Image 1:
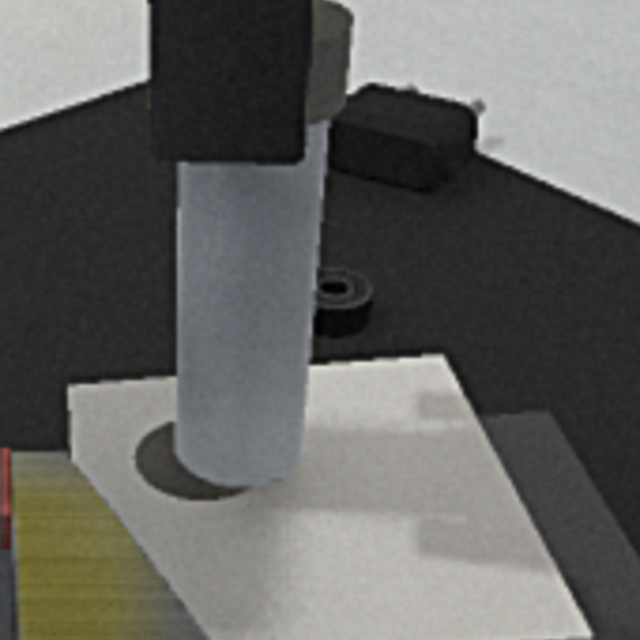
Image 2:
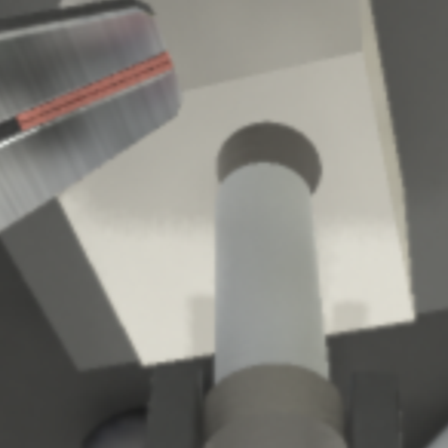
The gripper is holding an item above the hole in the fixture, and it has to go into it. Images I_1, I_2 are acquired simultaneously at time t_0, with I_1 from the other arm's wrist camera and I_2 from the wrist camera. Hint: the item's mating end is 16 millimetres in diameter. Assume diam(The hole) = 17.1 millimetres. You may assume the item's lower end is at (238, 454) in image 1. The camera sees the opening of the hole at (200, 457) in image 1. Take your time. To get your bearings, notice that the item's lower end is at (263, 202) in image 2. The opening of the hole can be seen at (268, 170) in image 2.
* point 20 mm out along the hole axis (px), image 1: (203, 330)
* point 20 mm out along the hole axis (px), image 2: (265, 250)
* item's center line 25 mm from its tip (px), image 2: (268, 304)
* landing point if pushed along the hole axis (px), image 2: (264, 195)
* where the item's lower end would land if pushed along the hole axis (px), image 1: (237, 465)
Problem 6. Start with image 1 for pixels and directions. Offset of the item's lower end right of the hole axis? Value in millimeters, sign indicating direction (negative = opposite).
4.8
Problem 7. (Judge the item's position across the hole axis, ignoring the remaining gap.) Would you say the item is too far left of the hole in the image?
No
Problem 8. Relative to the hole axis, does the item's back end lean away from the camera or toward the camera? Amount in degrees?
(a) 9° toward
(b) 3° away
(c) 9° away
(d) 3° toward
b
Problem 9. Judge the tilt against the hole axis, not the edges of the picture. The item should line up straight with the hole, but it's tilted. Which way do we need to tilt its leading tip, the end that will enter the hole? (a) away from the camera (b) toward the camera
a
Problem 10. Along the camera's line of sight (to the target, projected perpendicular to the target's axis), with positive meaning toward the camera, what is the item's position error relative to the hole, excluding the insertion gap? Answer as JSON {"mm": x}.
{"mm": 1.1}
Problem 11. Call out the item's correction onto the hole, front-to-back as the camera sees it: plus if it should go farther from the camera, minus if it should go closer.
+1.1 mm
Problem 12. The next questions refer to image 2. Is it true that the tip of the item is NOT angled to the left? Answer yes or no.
no
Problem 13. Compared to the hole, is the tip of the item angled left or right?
Left.
